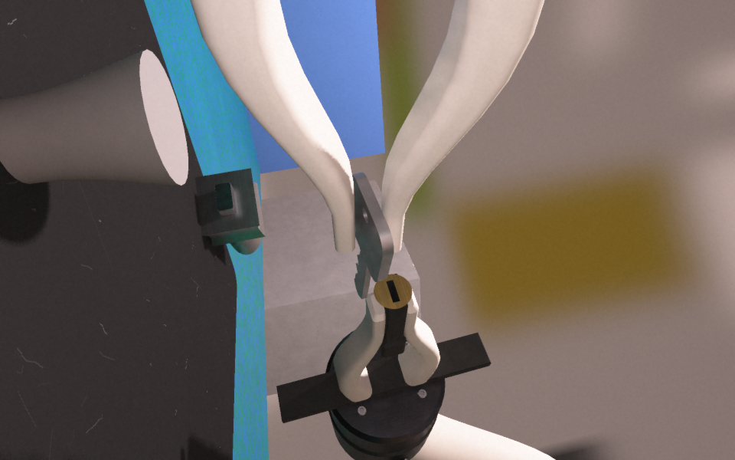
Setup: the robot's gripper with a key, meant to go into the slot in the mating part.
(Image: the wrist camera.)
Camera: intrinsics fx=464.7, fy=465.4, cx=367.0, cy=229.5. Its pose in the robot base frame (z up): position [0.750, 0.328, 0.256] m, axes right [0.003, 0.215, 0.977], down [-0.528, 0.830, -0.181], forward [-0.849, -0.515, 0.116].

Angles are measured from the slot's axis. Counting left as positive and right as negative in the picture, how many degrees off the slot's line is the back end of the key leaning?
-4°
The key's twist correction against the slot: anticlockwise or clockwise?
The twist correction is clockwise.
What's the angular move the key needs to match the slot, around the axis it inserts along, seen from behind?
5 degrees clockwise
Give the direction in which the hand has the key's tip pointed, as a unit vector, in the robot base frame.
[-1.00, -0.05, -0.06]
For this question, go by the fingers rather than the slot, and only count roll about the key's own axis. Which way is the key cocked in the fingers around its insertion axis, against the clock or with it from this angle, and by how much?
Against the clock, 20°
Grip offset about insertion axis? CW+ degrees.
-20°
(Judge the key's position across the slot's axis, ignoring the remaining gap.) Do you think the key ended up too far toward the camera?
Yes
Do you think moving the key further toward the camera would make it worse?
Yes
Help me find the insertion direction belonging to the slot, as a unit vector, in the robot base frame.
[-1.00, 0.04, 0.00]
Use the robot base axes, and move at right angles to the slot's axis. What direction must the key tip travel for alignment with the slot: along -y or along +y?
-y
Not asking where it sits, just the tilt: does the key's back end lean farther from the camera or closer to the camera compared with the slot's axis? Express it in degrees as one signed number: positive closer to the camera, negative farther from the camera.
4
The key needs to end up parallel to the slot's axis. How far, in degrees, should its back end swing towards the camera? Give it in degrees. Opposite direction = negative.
-4
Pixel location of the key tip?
(359, 291)
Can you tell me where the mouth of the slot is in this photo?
(393, 291)
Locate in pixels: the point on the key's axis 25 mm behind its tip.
(364, 259)
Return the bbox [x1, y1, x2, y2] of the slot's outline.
[386, 279, 400, 302]
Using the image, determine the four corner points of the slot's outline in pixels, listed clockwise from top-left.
(386, 281), (393, 279), (400, 301), (393, 302)
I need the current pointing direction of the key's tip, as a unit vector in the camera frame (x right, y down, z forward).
[-0.07, 0.50, 0.86]
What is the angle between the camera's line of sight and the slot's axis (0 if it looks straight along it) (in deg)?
27
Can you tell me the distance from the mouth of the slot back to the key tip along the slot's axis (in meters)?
0.008
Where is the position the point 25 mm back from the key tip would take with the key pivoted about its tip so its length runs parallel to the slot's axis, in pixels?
(358, 254)
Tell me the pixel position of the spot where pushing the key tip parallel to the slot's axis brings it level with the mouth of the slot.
(360, 300)
